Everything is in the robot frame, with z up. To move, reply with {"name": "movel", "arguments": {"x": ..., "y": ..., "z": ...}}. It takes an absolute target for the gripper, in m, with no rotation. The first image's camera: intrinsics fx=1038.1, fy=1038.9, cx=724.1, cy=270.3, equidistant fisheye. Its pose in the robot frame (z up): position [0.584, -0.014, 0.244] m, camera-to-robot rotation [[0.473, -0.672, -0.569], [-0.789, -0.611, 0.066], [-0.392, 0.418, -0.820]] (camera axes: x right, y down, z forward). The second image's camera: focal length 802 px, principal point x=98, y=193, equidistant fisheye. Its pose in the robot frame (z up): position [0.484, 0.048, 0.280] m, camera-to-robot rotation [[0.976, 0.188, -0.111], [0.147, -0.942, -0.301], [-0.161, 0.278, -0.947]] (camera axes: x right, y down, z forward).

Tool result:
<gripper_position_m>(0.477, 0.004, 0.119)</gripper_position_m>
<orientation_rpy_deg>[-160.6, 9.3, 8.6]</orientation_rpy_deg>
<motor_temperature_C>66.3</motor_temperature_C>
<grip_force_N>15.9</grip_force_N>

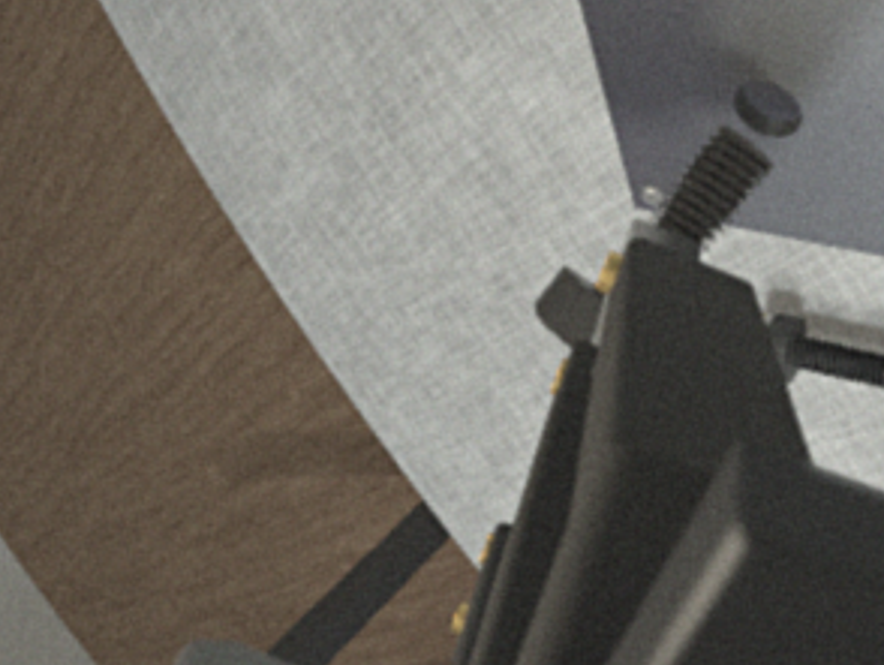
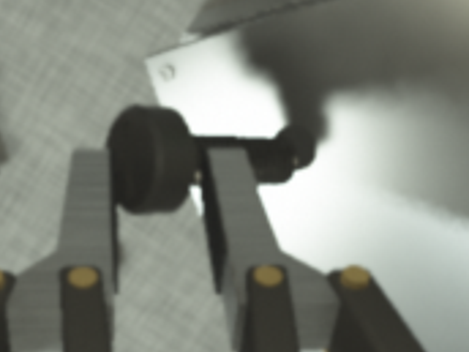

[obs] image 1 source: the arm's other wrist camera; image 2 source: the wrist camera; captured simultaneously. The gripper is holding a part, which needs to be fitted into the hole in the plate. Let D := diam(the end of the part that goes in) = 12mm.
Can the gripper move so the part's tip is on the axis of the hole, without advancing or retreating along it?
{"name": "movel", "arguments": {"x": 0.477, "y": 0.004, "z": 0.119}}
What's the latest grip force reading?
15.9 N
